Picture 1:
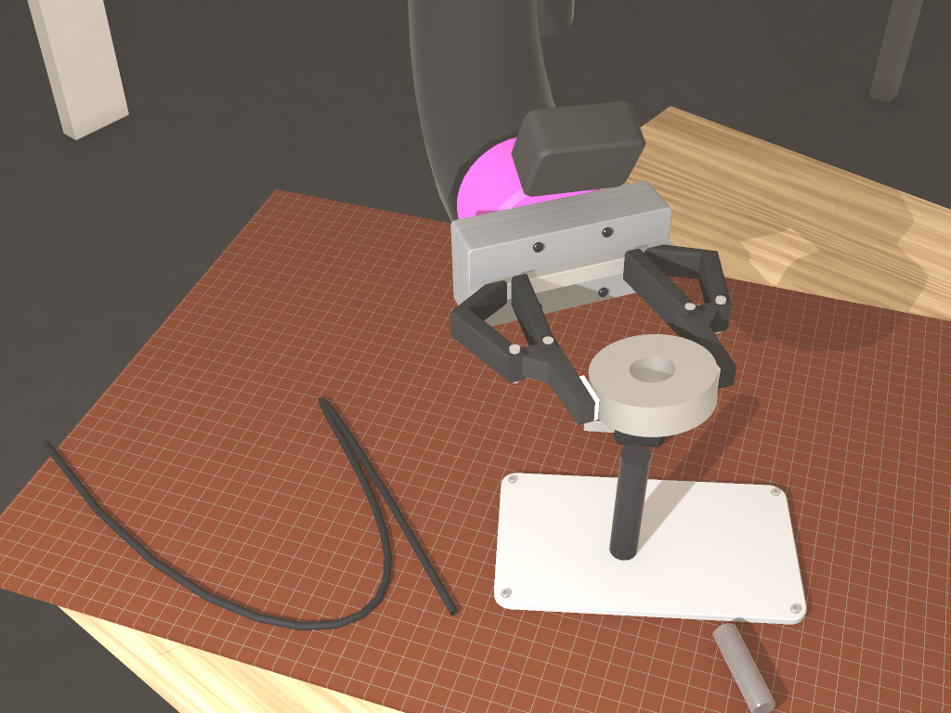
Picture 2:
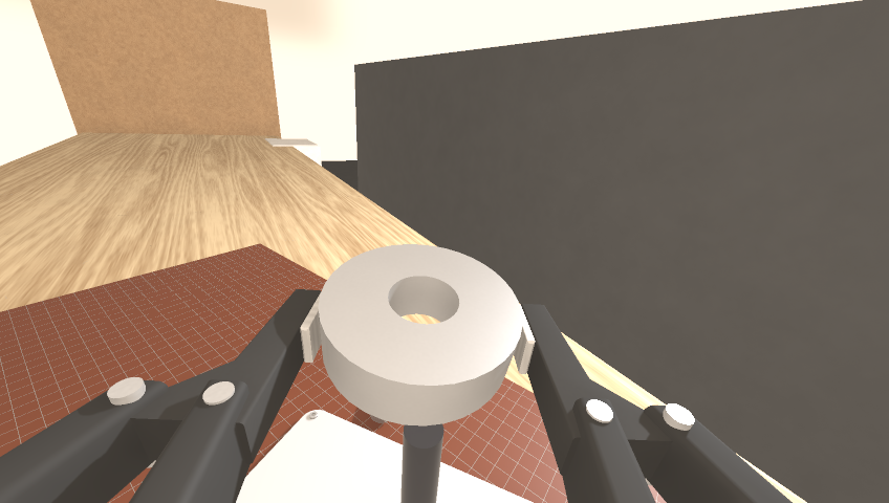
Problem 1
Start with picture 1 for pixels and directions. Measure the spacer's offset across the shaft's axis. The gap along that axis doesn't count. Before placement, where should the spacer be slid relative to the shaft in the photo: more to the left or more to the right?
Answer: It should be slid more to the left.

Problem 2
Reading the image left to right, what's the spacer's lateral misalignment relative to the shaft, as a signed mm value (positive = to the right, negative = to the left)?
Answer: +4.0 mm

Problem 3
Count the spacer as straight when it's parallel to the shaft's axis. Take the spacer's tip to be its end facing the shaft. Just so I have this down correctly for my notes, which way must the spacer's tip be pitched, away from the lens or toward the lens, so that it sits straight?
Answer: Away

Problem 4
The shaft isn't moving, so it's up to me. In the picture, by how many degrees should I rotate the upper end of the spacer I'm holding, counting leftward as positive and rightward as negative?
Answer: -8°

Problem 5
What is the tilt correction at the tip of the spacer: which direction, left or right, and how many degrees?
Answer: Left, 8°

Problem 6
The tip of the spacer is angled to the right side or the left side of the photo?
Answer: It is angled to the right side.
